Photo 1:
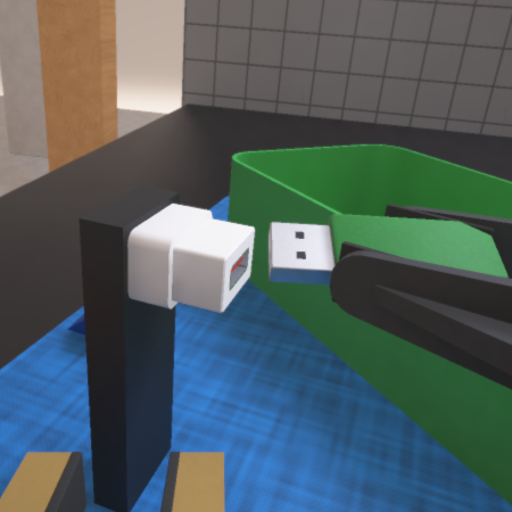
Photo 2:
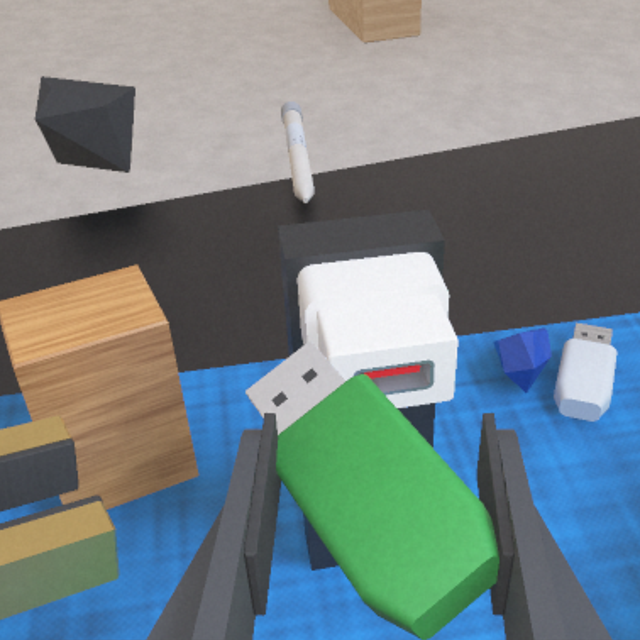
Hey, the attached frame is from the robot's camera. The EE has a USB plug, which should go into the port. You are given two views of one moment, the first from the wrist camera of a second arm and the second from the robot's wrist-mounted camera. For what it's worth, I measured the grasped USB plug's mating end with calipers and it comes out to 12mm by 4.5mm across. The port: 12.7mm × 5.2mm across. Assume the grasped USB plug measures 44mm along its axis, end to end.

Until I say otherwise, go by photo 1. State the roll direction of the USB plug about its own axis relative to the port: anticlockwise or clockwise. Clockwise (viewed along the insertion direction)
anticlockwise
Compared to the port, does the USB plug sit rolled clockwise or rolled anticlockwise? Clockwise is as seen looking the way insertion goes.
anticlockwise
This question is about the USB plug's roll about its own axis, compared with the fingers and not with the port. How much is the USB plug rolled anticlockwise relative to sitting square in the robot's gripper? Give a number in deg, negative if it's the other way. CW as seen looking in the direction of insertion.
24
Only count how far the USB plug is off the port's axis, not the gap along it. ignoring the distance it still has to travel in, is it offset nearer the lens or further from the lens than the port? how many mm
nearer the lens, 23.9 mm
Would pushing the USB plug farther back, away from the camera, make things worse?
No
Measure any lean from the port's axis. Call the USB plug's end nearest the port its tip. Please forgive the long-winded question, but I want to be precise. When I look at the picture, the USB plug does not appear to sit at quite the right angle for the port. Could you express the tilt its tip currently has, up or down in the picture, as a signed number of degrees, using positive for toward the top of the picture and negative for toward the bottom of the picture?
-9°
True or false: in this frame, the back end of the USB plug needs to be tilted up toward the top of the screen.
False
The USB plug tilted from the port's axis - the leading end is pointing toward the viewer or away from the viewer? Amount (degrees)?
17° toward
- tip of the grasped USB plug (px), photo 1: (269, 250)
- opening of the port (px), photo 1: (239, 268)
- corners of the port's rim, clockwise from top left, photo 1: (248, 249), (246, 267), (229, 288), (231, 269)
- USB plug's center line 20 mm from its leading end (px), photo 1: (371, 257)
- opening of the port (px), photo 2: (394, 379)
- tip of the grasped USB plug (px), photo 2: (283, 373)
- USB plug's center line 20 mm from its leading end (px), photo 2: (351, 460)
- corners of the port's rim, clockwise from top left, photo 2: (357, 373), (430, 362), (429, 385), (357, 395)
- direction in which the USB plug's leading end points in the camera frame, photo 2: [-0.52, -0.52, 0.68]
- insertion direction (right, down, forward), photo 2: [-0.21, -0.61, 0.77]
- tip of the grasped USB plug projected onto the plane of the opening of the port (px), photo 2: (274, 324)
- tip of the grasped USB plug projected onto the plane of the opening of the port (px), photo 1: (214, 239)
